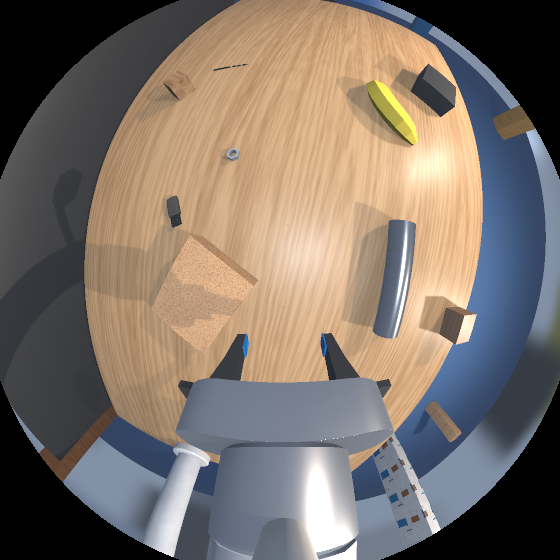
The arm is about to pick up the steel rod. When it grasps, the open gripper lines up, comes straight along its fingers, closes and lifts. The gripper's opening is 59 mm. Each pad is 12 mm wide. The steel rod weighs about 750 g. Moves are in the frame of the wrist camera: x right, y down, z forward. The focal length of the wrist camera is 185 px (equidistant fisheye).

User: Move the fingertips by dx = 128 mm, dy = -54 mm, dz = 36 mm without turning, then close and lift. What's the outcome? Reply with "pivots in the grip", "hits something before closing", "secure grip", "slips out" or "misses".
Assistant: secure grip

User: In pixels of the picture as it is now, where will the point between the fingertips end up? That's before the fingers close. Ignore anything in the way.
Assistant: [397, 274]

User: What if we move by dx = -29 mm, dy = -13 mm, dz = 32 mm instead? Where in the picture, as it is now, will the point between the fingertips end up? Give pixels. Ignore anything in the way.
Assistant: [254, 315]

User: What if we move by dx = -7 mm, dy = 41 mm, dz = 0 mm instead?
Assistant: [276, 382]

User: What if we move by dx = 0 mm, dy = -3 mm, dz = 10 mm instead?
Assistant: [284, 332]
